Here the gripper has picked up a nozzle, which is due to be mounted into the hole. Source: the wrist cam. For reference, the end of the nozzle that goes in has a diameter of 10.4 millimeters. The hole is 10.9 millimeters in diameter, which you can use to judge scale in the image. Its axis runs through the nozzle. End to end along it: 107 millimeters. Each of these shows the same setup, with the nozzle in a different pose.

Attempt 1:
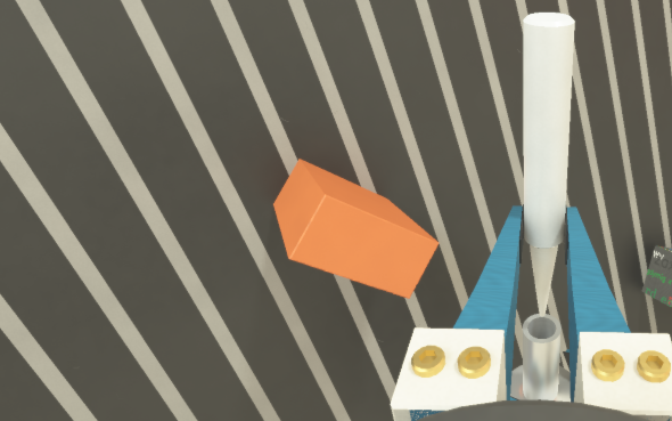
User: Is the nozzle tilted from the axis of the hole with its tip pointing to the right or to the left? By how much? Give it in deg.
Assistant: 0°
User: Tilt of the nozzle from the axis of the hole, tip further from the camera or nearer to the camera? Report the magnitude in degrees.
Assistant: 0°
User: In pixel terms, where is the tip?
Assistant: (542, 314)
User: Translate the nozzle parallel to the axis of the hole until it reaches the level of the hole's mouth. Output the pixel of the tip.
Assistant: (541, 327)

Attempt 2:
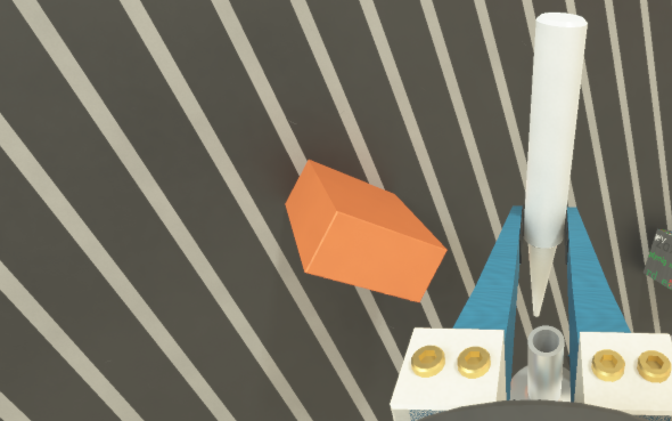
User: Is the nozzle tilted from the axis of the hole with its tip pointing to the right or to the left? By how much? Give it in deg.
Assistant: Left, 3°
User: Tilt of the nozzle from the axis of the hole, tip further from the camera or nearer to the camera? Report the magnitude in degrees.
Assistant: Nearer, 5°
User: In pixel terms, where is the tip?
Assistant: (536, 314)
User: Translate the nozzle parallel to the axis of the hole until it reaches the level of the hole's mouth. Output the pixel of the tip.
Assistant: (536, 347)

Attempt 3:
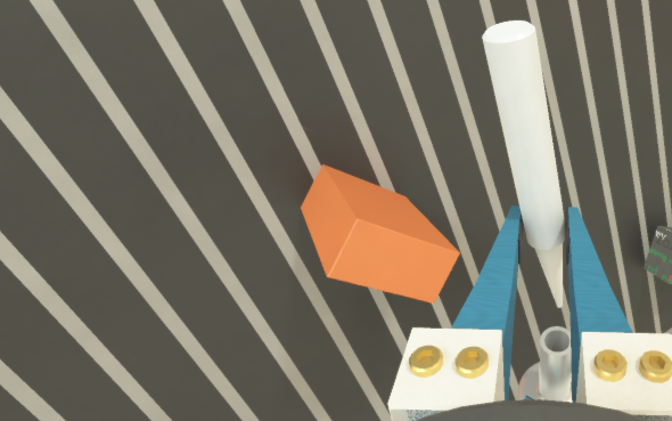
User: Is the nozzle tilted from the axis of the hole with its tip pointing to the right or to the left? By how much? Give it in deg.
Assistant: Right, 9°
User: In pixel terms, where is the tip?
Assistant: (559, 305)
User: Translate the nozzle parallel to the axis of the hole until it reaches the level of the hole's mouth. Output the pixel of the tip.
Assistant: (557, 351)

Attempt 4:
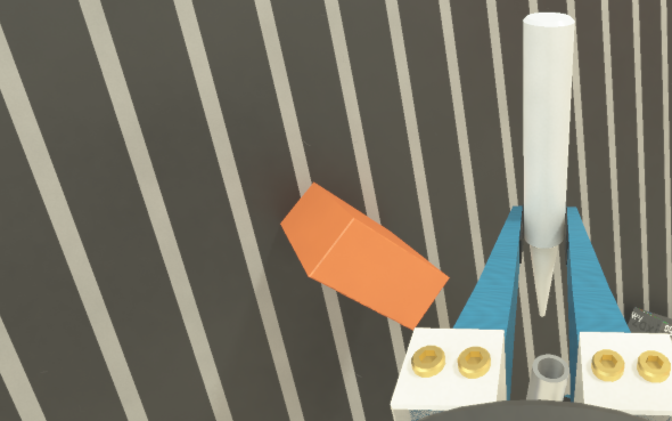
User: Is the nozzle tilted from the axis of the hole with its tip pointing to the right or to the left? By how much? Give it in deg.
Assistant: Right, 6°
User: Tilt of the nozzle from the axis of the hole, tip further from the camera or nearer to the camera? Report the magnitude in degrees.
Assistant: Further, 8°
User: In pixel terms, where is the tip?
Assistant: (542, 314)
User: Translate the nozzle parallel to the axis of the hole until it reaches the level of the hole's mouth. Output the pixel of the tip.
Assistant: (532, 365)

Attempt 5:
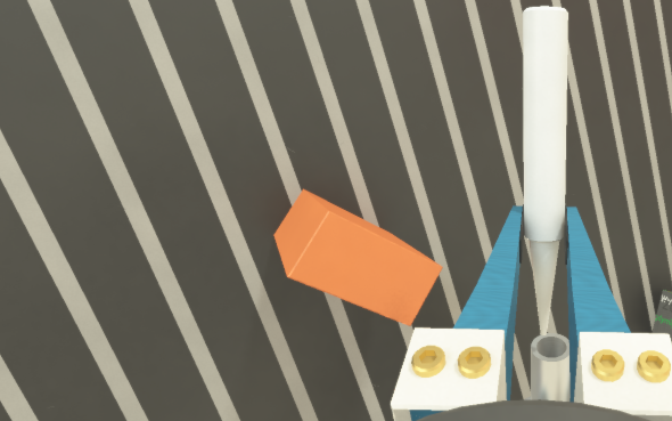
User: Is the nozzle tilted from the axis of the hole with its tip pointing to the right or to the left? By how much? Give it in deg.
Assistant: Right, 1°
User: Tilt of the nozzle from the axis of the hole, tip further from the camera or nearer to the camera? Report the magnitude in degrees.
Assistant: Nearer, 10°
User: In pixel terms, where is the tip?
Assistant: (543, 334)
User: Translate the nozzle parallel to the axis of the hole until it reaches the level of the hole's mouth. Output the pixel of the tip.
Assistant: (543, 351)
